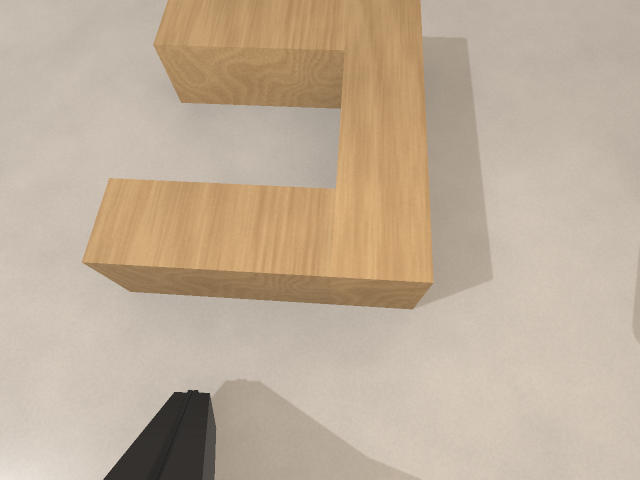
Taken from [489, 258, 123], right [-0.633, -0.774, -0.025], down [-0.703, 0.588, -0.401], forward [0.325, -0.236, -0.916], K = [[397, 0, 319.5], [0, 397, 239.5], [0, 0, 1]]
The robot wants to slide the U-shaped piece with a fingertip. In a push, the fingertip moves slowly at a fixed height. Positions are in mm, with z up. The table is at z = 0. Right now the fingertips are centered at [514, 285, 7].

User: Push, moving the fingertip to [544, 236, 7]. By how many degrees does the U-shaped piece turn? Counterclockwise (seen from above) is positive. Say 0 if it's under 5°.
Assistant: 0

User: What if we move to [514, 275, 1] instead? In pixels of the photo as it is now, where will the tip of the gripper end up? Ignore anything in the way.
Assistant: [232, 383]
